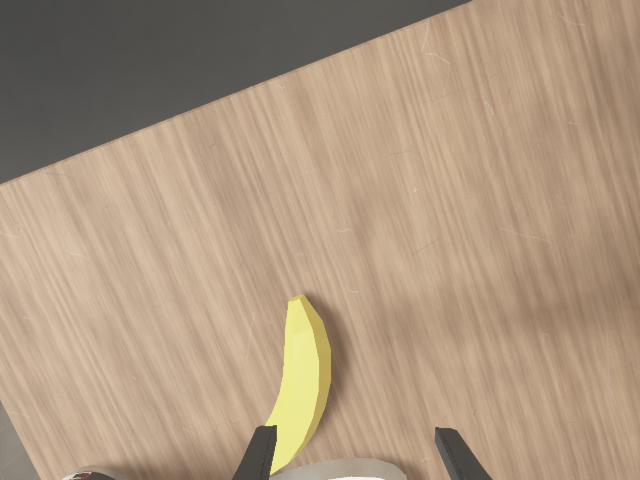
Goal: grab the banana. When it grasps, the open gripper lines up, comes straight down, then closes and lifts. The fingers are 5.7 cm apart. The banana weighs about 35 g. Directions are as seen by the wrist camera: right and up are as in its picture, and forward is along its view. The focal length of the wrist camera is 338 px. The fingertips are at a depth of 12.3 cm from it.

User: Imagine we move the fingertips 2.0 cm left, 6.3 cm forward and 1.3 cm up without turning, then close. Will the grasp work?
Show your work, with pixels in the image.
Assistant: Open fingertips: (256, 342) and (359, 343)
Their height above the table: 0.8 cm
Way in: clear.
The fingers overlap it by 1.4 cm from their tips.
Width at the pads: 2.4 cm
Once gripped, the pads press on it head-on.
Weight: about 35 g
Center of mass: (295, 397), 3.1 cm horizontally from the middle of where it's gripped
The pads can hold that.
Answer: Yes
